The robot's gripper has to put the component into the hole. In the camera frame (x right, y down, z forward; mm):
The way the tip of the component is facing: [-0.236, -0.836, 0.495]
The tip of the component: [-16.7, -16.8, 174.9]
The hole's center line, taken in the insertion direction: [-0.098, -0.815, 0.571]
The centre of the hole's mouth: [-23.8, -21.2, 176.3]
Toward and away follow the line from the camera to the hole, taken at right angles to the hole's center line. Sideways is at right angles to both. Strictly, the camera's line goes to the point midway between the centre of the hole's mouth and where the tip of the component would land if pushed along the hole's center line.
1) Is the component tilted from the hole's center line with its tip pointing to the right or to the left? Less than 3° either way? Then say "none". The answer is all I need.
Left

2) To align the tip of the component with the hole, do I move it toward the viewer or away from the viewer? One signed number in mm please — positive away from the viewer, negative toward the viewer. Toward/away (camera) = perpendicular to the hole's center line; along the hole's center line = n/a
-0.9

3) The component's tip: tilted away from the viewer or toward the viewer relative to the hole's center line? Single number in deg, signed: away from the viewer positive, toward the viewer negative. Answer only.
-4

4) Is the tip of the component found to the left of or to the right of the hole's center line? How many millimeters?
6.7 mm right
